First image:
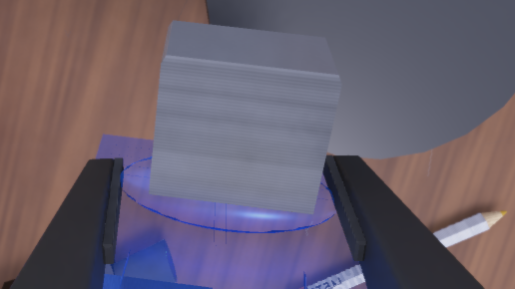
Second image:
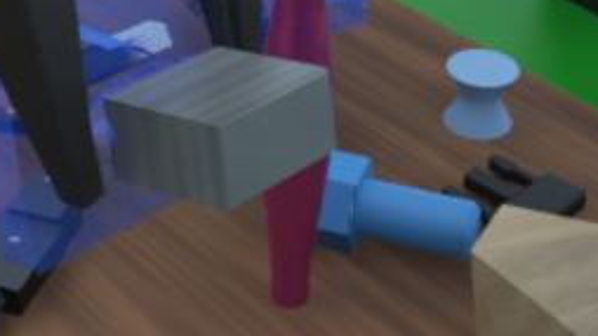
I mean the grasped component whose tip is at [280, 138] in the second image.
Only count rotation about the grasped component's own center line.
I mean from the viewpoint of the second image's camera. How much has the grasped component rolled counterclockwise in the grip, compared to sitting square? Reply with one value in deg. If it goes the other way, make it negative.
-4
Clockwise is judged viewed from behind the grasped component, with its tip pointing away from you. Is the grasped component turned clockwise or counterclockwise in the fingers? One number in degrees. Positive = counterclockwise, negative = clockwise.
+4
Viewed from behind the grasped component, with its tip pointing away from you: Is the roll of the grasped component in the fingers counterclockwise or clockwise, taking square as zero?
Counterclockwise
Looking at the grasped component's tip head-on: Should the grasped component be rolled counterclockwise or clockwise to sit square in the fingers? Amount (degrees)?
Counterclockwise, 4°
